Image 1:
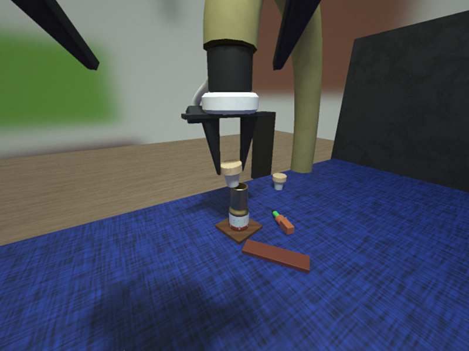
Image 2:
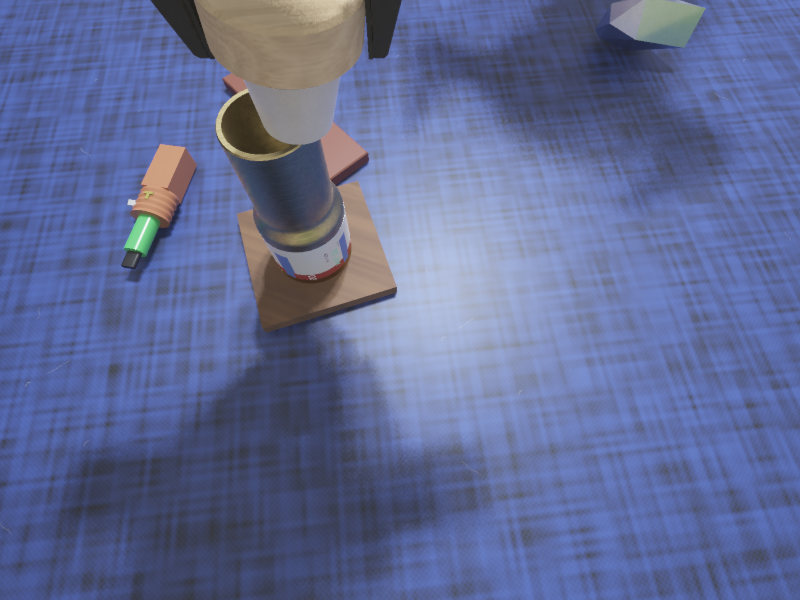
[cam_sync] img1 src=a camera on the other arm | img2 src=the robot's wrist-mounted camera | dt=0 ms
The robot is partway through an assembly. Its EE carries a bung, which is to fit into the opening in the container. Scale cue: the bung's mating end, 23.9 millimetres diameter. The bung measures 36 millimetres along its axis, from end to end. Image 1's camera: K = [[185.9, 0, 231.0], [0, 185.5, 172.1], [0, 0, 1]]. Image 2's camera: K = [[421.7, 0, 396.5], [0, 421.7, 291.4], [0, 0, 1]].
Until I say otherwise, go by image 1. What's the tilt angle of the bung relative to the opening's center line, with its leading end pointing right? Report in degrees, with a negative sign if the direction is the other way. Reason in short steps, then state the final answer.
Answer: Leading end at x=232, y=184
30 mm back along its center line: x=230, y=167
If it were straight, that would be at x=232, y=166
The difference has a component of 2.0 px left
At about 0.66 px/mm, that's 2.0 / 0.66 = 3.0 mm
Its back end leans asin(3.0 / 30) = 6° that way, so its leading end points right
Answer: 6
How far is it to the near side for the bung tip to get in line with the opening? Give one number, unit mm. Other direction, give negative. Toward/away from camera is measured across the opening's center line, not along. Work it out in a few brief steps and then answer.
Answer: Image 1: leading end at x=232, y=184, opening at x=239, y=186
Image 2: leading end at x=297, y=117, opening at x=264, y=119
Let g be the gap along the axis, d the offset away from image 1's camera, and s the offset to the right in image 1
s ≈ -10.2 mm
In image 1 it looks 2.1 mm out along the axis: 0.9 g + 0.43 d + 0.01 s = 2.1
In image 2 it looks -1.7 mm out along the axis: 0.73 g - 0.45 d + 0.51 s = -1.7
Solving: g = 3.5 mm, d = -2.1 mm
Answer: -2.1
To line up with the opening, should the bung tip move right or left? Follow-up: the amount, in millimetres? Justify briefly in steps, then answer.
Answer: Leading end at x=232, y=184, opening at x=239, y=186
Gap along the axis ≈ 3.5 mm
Pushed straight in, it lands at x=232, y=186
Its miss has a component of 6.5 px left
Scale that way ≈ 0.63 px/mm
Offset = 6.5 / 0.63 = 10.3 mm
Answer: Right, 10.3 mm
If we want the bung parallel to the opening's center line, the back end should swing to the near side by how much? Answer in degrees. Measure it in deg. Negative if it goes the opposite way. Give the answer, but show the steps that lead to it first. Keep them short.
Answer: If it were straight, the bung would be seen about 65° from end-on
It's seen about 62° from end-on
Its back end leans 65 - 62 = 3° to the near side, so its leading end points to the far side
Answer: -3
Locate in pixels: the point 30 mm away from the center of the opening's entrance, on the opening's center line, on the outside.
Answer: x=239, y=168
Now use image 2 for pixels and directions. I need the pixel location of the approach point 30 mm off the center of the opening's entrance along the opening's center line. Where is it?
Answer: x=224, y=13
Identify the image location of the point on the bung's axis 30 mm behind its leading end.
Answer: x=283, y=4
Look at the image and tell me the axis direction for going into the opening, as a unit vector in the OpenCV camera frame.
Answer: [0.00, 0.39, 0.92]
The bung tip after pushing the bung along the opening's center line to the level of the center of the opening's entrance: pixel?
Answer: x=300, y=127
